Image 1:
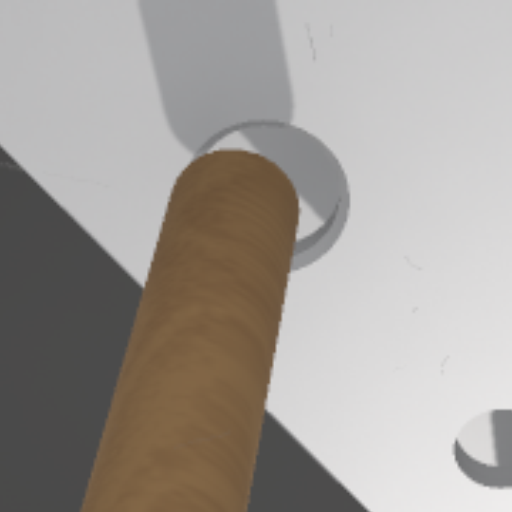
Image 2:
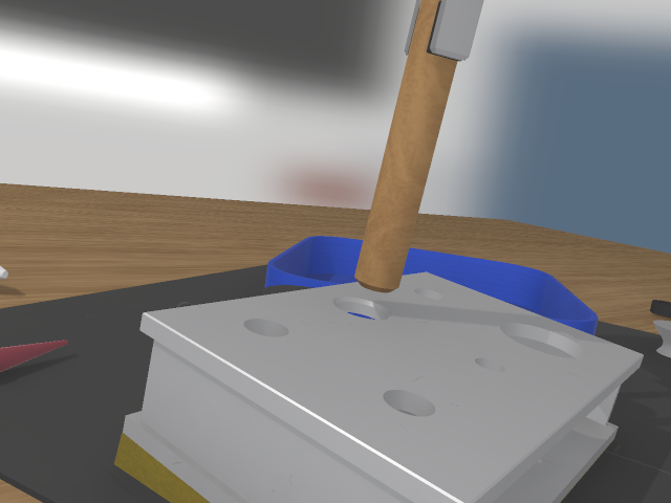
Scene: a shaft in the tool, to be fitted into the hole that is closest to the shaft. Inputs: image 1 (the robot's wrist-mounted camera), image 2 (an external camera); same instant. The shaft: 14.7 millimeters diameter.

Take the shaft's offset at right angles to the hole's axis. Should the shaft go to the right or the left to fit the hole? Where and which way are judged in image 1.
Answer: It should go to the right.

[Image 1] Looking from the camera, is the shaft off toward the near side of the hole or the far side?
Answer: Near side

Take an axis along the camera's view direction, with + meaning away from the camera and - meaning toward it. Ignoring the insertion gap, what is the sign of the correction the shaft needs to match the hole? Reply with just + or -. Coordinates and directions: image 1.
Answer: +
